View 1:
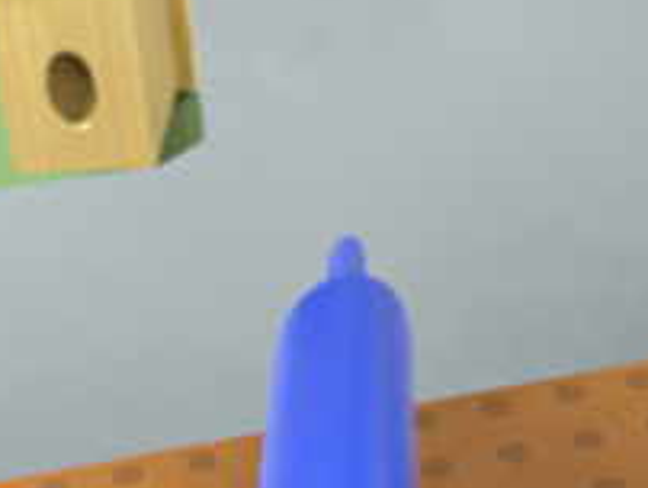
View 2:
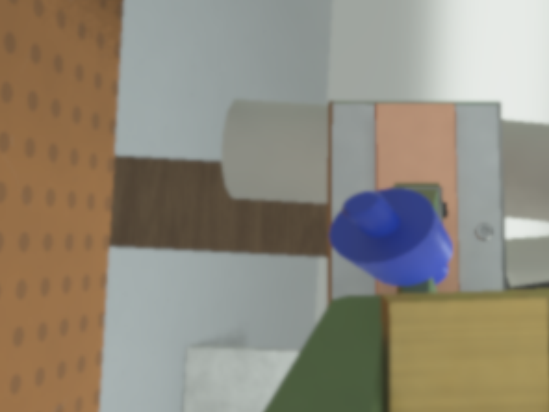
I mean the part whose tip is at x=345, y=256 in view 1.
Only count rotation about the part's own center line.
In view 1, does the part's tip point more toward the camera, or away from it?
Away
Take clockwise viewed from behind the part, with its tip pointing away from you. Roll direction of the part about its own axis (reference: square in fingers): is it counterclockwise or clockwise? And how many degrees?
Clockwise, 16°
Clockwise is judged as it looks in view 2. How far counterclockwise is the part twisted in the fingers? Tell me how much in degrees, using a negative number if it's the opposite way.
16
